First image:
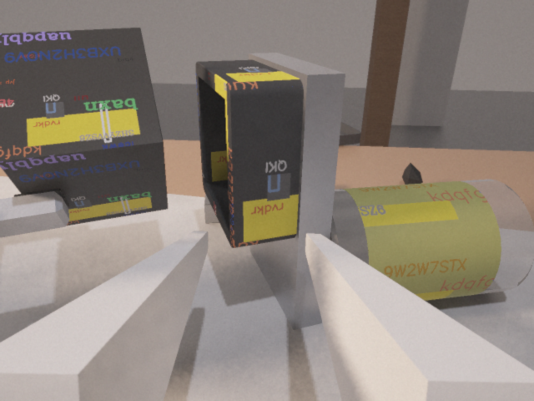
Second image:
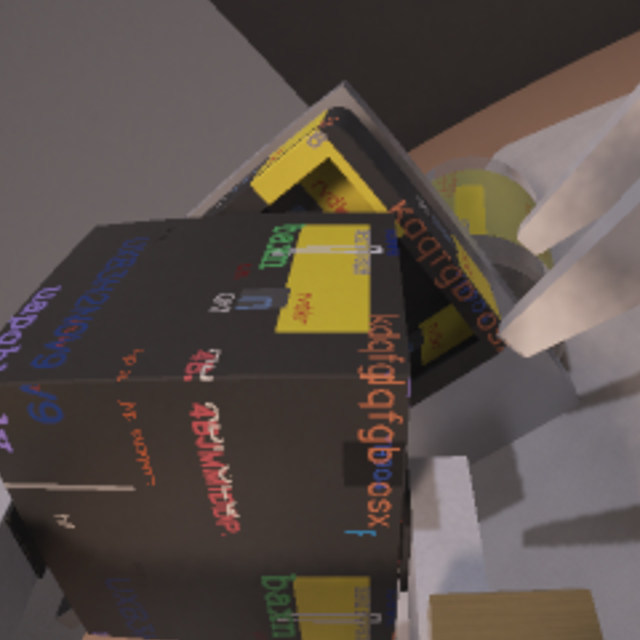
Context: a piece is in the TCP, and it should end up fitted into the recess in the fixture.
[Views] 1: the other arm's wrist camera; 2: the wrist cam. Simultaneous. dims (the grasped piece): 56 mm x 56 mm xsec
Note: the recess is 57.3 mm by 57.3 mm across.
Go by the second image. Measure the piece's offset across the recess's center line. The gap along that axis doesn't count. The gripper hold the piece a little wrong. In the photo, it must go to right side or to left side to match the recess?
Right side
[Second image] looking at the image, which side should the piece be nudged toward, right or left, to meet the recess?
right
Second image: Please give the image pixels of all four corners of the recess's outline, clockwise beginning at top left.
(152, 308), (328, 156), (480, 340), (305, 450)
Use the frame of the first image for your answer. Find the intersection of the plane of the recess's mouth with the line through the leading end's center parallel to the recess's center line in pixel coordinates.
(210, 121)
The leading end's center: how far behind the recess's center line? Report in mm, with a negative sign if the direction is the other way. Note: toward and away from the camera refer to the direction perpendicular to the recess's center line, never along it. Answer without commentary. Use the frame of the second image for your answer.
-4.4
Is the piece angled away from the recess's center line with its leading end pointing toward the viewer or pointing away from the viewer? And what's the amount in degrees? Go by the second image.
Toward, 1°
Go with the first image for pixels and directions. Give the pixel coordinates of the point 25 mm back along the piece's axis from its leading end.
(95, 131)
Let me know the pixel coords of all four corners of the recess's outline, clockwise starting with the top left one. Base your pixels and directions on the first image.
(197, 75), (225, 99), (229, 232), (204, 182)
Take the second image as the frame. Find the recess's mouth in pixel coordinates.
(314, 321)
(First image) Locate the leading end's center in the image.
(155, 125)
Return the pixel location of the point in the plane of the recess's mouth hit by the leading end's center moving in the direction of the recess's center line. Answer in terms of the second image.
(270, 292)
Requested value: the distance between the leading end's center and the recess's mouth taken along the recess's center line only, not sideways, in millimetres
24.3 mm
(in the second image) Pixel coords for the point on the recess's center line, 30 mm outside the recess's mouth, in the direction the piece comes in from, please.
(300, 391)
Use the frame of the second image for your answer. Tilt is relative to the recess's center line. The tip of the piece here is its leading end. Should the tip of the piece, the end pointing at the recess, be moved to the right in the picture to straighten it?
Yes
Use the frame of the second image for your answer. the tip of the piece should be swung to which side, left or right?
right
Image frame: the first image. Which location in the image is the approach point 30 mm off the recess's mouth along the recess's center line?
(145, 155)
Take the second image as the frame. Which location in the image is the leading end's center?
(252, 344)
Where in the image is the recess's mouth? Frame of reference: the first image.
(212, 149)
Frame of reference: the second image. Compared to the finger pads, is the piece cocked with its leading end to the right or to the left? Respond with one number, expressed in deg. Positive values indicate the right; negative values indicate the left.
0
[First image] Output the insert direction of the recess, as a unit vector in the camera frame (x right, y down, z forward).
[0.95, -0.13, 0.29]
